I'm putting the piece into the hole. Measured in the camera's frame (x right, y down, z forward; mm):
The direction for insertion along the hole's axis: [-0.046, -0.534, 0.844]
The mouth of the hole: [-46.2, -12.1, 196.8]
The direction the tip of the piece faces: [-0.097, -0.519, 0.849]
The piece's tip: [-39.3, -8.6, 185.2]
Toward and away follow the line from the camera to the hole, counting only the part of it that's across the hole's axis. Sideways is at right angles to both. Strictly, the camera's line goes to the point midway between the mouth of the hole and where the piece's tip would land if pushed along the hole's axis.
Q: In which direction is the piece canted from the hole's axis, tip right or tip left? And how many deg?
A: left, 2.4 degrees
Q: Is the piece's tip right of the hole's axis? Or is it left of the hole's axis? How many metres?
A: right, 0.005 m
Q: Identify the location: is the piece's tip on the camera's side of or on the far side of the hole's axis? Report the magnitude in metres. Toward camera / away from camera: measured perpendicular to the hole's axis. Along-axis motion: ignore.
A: camera's side, 0.005 m
